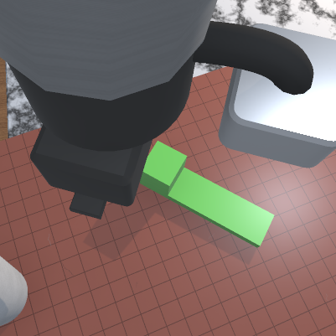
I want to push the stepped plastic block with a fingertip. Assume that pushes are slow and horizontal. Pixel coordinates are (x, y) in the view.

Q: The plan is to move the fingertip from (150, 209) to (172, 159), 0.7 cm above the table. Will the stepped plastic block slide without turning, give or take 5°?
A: No
